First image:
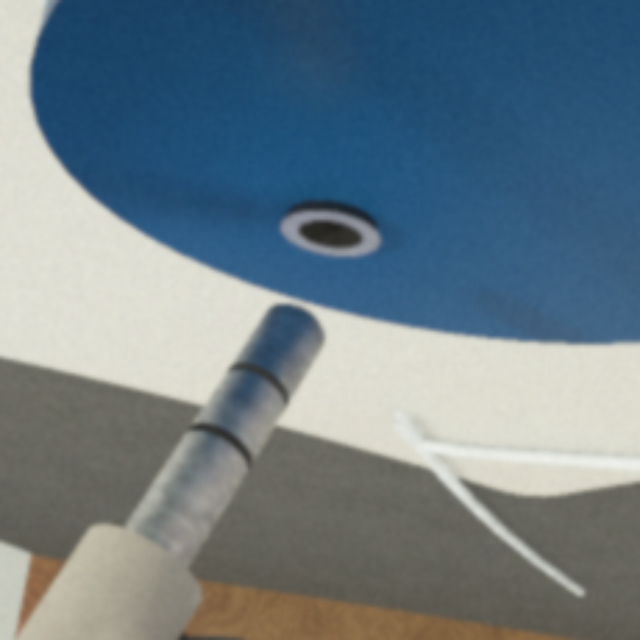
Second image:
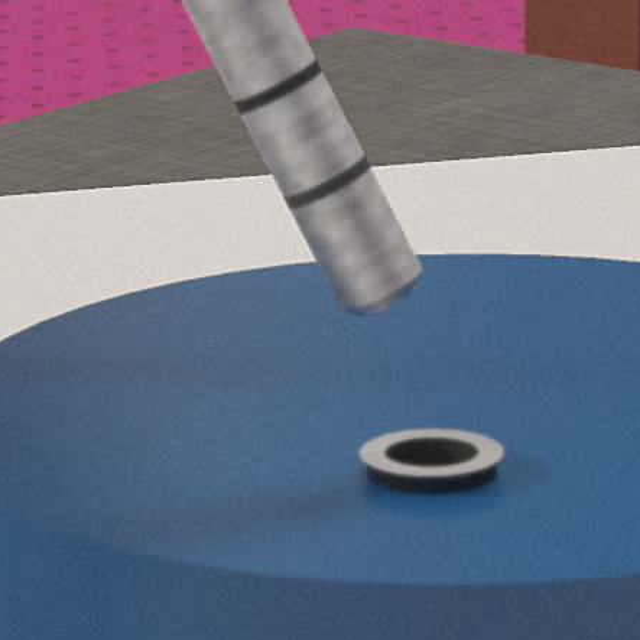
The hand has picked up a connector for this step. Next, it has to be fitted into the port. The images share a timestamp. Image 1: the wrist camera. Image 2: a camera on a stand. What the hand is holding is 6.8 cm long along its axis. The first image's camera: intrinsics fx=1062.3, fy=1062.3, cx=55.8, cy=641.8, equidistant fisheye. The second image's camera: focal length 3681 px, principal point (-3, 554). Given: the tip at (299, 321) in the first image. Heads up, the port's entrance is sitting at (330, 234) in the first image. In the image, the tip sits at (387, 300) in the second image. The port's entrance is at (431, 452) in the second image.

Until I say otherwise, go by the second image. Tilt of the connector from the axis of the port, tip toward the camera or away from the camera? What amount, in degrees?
toward, 5°

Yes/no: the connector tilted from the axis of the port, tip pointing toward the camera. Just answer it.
yes

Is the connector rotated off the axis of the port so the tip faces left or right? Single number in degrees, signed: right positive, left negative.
26

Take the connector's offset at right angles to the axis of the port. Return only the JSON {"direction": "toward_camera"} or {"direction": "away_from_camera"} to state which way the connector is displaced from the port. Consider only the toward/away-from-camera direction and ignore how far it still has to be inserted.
{"direction": "away_from_camera"}

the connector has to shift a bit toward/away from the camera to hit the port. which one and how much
toward, 1.1 mm
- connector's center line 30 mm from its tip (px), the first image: (144, 566)
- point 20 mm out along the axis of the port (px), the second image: (429, 177)
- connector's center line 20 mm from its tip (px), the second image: (257, 47)
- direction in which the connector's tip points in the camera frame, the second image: [0.47, 0.86, 0.19]
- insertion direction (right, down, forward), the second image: [0.05, 0.94, 0.35]
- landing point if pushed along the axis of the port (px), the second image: (389, 448)
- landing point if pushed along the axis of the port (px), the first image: (313, 220)

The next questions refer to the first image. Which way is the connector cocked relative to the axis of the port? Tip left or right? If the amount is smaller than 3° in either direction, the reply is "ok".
right

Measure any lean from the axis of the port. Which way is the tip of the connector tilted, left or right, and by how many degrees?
Right, 18 degrees

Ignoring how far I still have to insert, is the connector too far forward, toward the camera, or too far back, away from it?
It's too far forward.

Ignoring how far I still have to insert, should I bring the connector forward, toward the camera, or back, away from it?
I should bring it back.
